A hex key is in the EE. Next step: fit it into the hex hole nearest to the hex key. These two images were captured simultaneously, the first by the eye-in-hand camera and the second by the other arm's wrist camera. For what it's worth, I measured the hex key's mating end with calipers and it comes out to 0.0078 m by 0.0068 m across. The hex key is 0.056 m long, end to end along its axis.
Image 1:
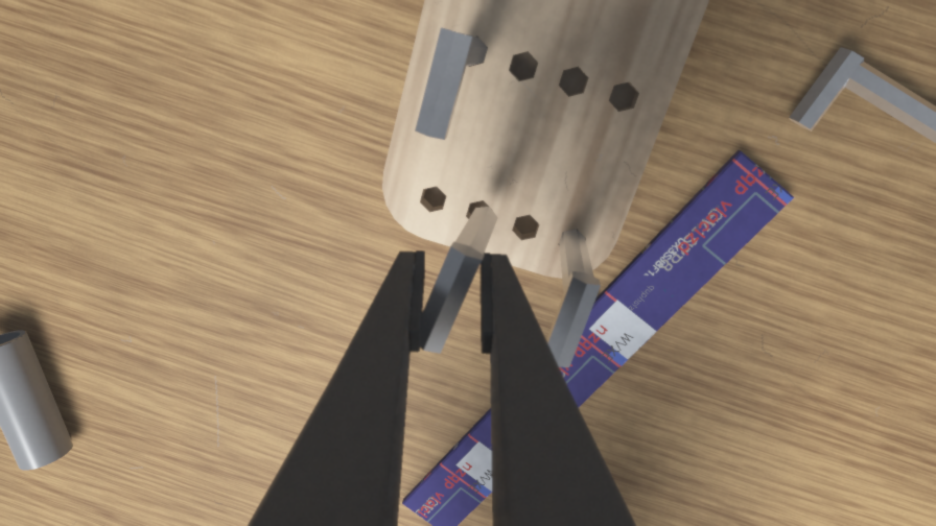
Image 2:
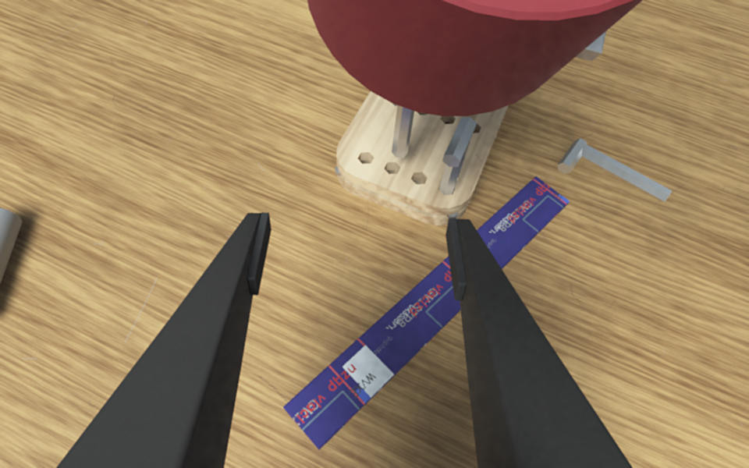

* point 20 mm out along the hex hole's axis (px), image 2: [396, 141]

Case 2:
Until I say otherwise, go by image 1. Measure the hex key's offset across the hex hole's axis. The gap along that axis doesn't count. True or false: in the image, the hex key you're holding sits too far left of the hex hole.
False

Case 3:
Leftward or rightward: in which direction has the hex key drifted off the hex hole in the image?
Rightward
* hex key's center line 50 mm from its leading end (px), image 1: [461, 265]

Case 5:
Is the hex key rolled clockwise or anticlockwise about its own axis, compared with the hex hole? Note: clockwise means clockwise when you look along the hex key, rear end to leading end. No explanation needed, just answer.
clockwise

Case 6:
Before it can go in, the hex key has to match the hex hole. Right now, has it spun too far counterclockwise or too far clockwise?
clockwise
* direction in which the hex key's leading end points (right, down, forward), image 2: [-0.05, 0.57, 0.82]
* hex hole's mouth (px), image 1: [479, 213]
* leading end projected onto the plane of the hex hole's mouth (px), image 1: [487, 209]
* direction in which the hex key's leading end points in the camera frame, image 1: [0.12, -0.26, 0.96]
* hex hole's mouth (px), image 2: [392, 168]

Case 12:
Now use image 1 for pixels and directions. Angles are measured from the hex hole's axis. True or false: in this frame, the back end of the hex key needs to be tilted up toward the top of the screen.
False

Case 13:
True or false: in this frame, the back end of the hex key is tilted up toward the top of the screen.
True
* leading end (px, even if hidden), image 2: [399, 153]
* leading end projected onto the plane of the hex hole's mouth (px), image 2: [397, 166]

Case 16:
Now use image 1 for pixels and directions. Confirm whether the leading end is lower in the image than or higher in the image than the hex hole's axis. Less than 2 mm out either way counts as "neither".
neither

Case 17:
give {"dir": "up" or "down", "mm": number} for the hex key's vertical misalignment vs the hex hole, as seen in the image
{"dir": "up", "mm": 1.2}
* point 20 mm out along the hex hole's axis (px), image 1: [472, 231]
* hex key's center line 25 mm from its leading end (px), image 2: [405, 114]
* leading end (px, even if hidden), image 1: [484, 218]

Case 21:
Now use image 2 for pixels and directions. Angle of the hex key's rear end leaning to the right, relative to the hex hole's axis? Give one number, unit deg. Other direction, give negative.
-1
